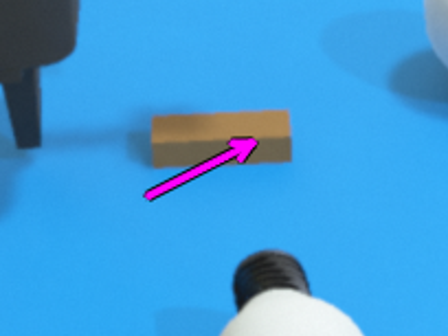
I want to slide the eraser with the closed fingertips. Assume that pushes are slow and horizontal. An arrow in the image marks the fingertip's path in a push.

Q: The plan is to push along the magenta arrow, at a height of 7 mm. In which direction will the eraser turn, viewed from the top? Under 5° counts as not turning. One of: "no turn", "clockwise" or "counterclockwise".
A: counterclockwise

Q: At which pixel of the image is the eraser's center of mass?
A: (221, 138)

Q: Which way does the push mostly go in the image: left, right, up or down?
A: right

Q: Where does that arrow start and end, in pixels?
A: From (148, 195) to (252, 143)
